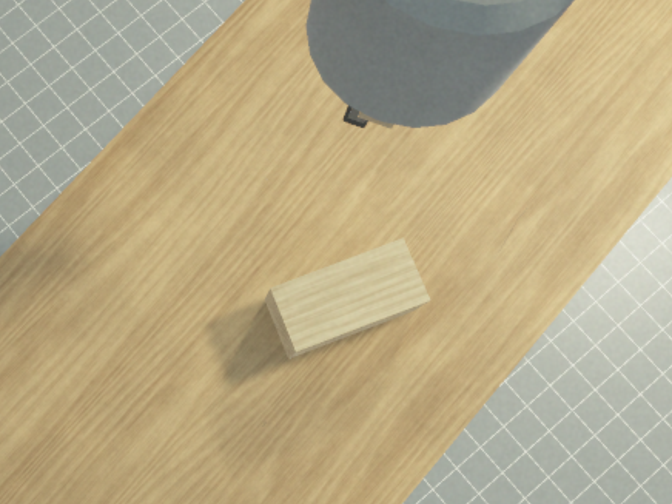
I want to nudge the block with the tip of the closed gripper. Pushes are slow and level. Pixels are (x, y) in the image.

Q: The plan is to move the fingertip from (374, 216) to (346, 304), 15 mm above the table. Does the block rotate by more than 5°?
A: Yes
